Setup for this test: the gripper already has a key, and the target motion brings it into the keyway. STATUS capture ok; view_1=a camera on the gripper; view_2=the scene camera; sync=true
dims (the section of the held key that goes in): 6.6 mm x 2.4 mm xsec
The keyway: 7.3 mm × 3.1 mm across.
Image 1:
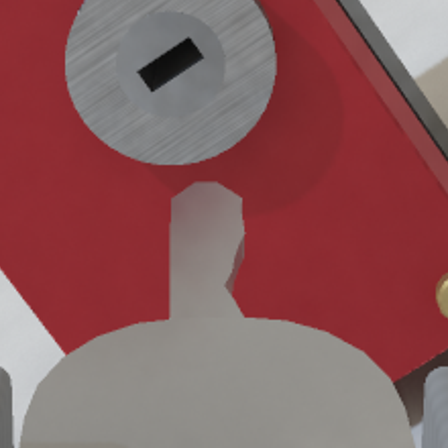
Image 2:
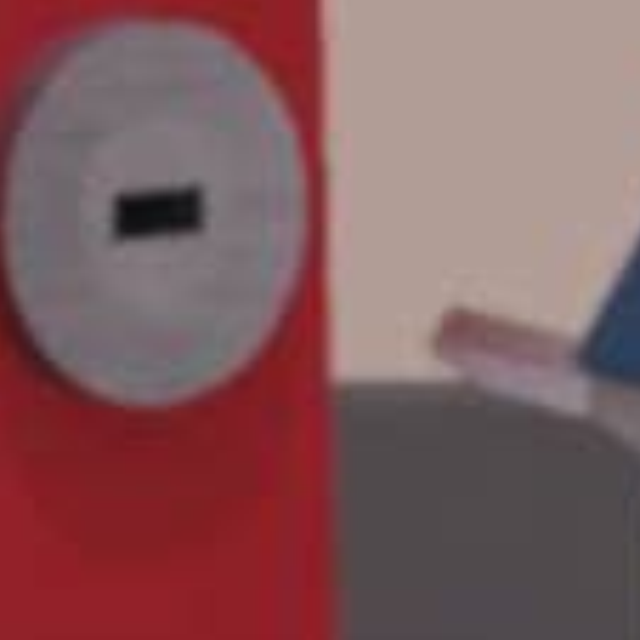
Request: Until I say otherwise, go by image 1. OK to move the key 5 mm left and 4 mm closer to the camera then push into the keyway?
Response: No. Swing the key's rear end 2.8° left and 6.1° closer to the camera, pivoting on its leading end. Twist it 35.0° counterclockwise, as seen from its rear end. Then make that move, and slide it straight in.
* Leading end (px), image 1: (205,193)
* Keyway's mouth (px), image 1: (170,64)
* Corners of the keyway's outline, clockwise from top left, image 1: (136,71), (189,36), (204,57), (152,92)
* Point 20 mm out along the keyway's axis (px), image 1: (161,127)
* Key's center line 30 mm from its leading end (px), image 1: (215,411)
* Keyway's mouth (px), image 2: (157,213)
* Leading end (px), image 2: (443,339)
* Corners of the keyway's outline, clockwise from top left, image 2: (111,193), (202,185), (203,233), (112,242)
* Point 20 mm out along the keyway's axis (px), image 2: (367,230)
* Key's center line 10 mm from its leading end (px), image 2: (556,371)
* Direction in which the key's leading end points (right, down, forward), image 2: [-0.46, -0.18, 0.87]
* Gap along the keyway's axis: 25 mm
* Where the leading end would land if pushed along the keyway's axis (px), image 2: (174,310)
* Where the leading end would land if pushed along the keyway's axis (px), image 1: (209,102)

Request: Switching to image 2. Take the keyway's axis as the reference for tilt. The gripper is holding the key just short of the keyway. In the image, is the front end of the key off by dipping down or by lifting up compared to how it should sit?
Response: up

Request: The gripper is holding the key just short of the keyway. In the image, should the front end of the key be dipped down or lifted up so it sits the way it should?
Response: down
